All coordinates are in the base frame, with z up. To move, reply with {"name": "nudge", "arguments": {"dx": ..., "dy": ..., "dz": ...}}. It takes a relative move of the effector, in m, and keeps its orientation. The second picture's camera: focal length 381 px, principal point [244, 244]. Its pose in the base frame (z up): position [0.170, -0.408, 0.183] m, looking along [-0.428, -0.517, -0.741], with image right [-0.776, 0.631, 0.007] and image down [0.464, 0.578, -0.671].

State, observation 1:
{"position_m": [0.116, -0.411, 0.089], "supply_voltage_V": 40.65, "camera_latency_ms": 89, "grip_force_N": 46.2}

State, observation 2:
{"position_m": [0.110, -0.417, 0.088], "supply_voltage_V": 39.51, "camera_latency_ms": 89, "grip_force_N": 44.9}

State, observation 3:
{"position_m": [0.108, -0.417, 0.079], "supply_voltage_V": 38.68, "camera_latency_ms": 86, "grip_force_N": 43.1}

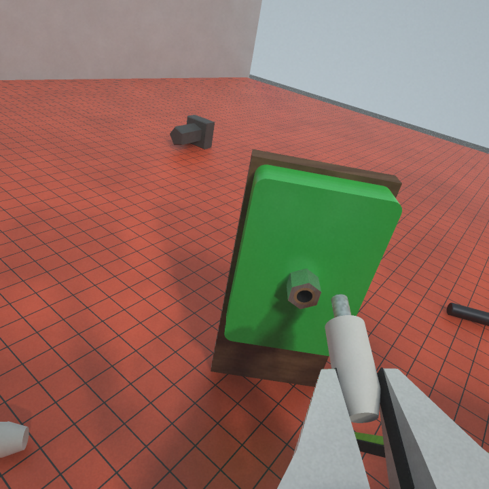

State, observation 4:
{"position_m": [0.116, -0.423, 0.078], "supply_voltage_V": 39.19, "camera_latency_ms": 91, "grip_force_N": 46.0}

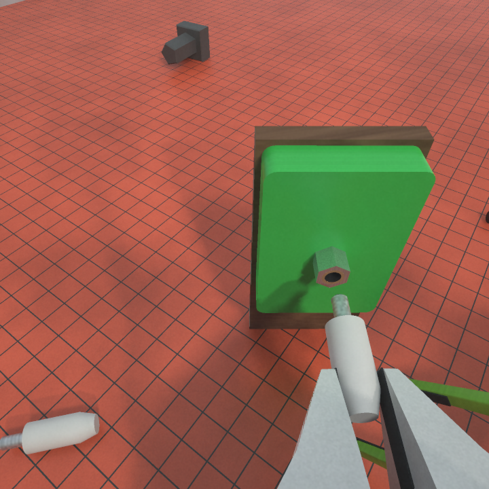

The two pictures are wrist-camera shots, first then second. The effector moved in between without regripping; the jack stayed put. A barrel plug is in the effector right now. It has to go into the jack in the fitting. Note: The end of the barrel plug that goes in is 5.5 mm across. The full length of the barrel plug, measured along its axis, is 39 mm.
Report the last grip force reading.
46.0 N
